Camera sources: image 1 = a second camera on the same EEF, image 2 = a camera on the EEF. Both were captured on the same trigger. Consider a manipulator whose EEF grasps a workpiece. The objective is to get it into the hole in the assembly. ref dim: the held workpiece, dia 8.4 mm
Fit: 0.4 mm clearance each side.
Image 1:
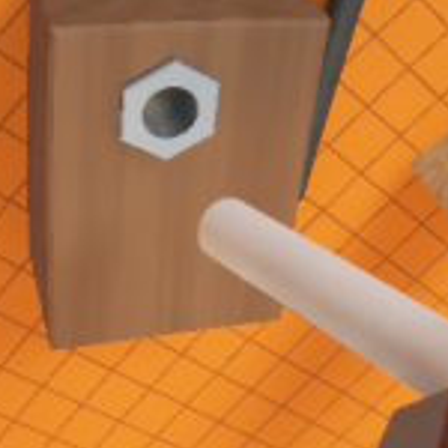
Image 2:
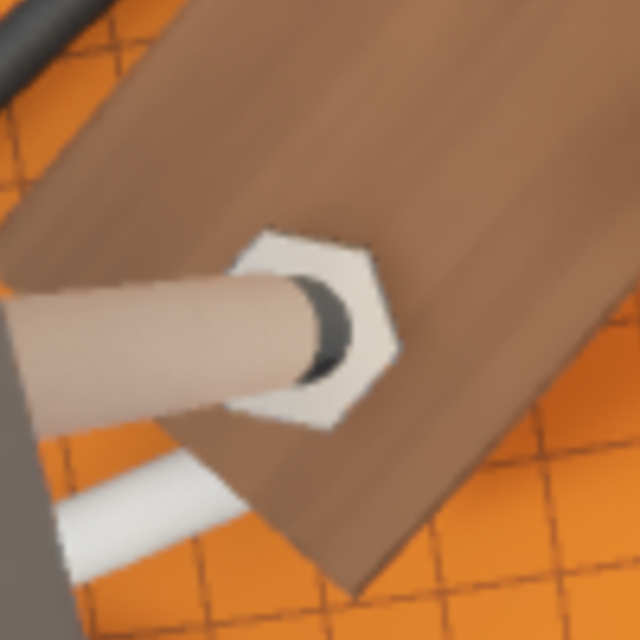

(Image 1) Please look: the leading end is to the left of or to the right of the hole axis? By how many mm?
right, 0.2 mm
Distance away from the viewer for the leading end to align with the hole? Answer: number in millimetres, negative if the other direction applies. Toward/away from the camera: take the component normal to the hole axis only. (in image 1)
-2.6
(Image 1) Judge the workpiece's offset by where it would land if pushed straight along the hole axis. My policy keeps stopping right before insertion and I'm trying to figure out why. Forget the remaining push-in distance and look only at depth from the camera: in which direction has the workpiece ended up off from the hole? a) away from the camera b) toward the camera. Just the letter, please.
a
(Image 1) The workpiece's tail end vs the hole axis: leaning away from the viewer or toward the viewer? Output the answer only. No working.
toward
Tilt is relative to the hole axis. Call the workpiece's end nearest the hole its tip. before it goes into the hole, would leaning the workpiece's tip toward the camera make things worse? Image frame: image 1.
no
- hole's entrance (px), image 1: (170, 113)
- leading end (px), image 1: (224, 228)
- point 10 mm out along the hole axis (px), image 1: (184, 144)
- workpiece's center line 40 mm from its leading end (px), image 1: (416, 346)
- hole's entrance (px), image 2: (296, 330)
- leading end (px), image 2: (263, 332)
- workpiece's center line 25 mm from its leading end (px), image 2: (76, 361)
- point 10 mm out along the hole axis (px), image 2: (284, 342)
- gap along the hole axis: 29.3 mm
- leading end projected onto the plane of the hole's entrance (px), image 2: (303, 299)
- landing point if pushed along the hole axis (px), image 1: (177, 125)
